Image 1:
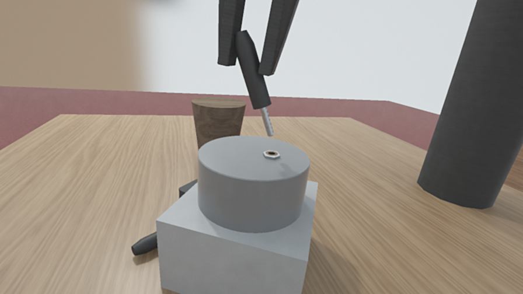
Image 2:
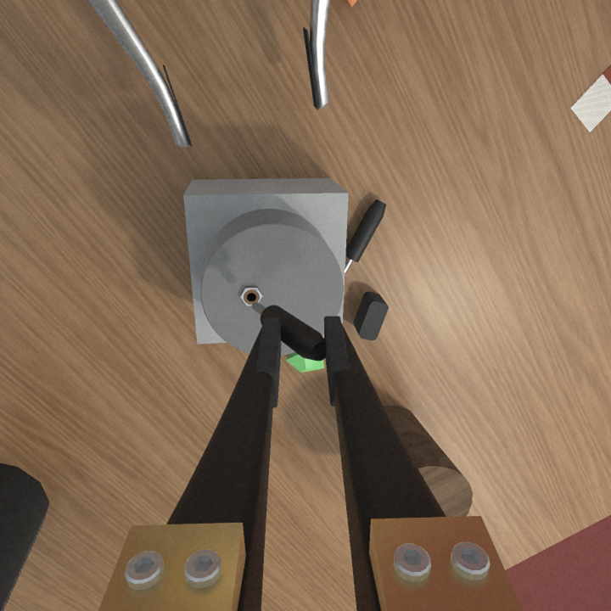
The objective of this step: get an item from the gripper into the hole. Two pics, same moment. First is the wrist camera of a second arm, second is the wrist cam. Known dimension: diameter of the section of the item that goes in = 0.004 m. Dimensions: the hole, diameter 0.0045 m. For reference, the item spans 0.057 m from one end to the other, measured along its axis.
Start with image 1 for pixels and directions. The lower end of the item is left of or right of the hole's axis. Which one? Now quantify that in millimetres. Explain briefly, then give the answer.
Tip at (271, 135), hole at (271, 153)
Gap along the axis ≈ 11.1 mm
Pushed straight in, it lands at (269, 153)
Its miss has a component of 2.4 px left
Scale that way ≈ 1.68 px/mm
Offset = 2.4 / 1.68 = 1.4 mm
Answer: 1.4 mm left
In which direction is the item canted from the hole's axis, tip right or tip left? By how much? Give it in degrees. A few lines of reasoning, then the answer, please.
Tip at (271, 135)
50 mm back along its center line: (244, 47)
If it were straight, that would be at (281, 43)
The difference has a component of 35.8 px left
At about 1.95 px/mm, that's 35.8 / 1.95 = 18.4 mm
Its tail end leans asin(18.4 / 50) = 22° that way, so its tip points right
Answer: 22° right
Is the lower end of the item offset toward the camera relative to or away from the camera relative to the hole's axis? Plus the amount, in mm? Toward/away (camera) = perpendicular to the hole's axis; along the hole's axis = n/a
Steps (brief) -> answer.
Image 1: tip at (271, 135), hole at (271, 153)
Image 2: tip at (255, 305), hole at (251, 297)
Let g be the gap along the axis, d the offset away from image 1's camera, and s the offset to the right in image 1
s ≈ -1.5 mm
In image 1 it looks 10.1 mm out along the axis: 0.93 g + 0.37 d = 10.1
In image 2 it looks 3.7 mm out along the axis: 0.38 g + 0.91 d + 0.15 s = 3.7
Solving: g = 11.0 mm, d = -0.3 mm
Answer: 0.3 mm toward
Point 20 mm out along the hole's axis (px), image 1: (275, 120)
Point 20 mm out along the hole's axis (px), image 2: (252, 315)
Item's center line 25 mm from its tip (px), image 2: (279, 322)
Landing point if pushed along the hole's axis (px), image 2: (254, 296)
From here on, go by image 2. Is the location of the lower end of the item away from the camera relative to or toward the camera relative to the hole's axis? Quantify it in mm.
0.5 mm toward
